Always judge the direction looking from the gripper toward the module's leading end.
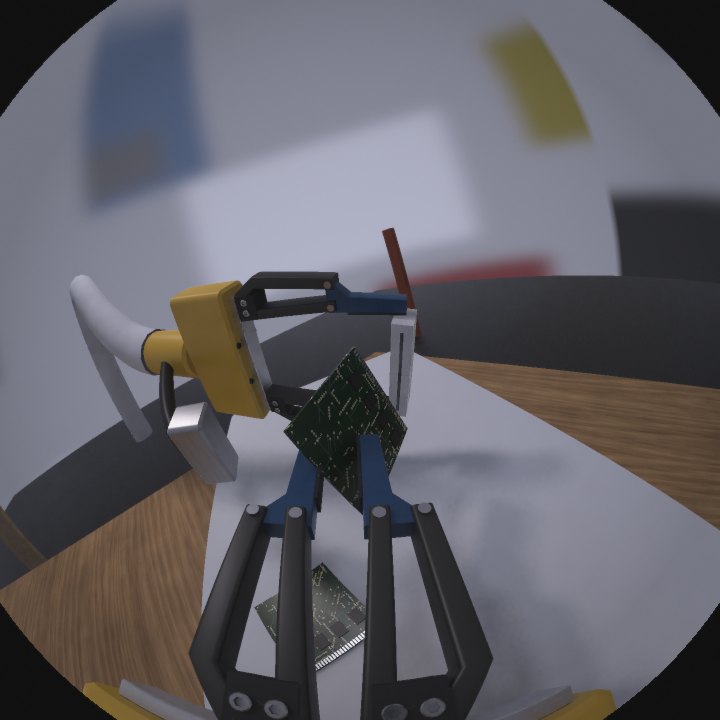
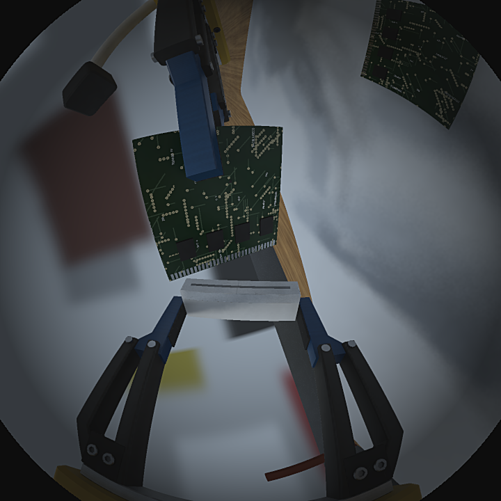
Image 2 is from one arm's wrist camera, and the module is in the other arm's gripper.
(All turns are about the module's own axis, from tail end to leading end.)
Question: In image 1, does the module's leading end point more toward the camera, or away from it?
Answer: Away
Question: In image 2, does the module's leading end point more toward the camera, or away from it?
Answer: Away
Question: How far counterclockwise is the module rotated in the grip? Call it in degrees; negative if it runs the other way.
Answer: 33.9
